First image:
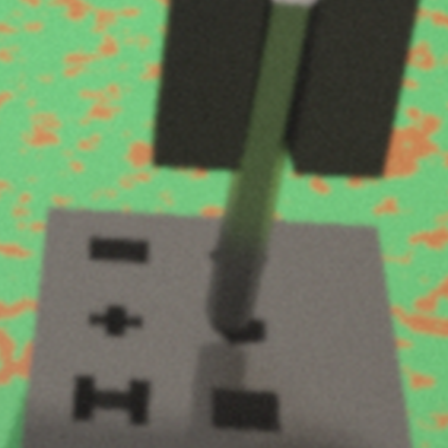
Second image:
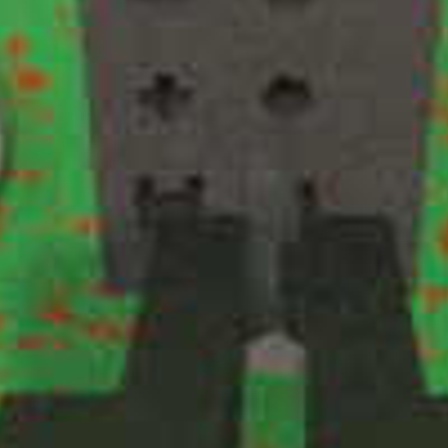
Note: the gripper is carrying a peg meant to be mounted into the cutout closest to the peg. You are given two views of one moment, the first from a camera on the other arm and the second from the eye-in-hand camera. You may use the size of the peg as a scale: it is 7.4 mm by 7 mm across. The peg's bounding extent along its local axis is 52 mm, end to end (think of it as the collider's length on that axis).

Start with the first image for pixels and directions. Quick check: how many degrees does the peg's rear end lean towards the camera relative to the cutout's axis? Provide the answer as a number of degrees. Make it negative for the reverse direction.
0

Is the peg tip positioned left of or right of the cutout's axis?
Left

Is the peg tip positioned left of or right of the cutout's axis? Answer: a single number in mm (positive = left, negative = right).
2.4

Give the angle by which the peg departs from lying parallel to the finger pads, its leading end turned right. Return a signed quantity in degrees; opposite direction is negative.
-1

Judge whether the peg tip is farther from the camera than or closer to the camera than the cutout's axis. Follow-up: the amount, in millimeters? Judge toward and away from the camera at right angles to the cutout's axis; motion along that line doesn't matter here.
3.6 mm closer

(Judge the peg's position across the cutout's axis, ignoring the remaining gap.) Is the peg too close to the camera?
Yes.

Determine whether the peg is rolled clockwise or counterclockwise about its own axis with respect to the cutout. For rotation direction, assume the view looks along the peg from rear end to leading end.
Clockwise

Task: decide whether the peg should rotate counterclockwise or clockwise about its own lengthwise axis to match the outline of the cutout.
Counterclockwise
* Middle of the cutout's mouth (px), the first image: (241, 329)
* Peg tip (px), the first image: (227, 317)
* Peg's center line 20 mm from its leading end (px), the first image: (251, 203)
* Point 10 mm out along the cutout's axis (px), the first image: (251, 275)
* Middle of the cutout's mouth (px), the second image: (287, 99)
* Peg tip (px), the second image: (269, 131)
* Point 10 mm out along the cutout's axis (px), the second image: (287, 131)
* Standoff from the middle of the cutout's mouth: 4.3 mm
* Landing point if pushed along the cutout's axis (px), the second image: (269, 117)
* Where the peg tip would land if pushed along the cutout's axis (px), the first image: (223, 340)

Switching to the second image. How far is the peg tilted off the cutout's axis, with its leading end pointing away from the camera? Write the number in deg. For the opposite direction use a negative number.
0
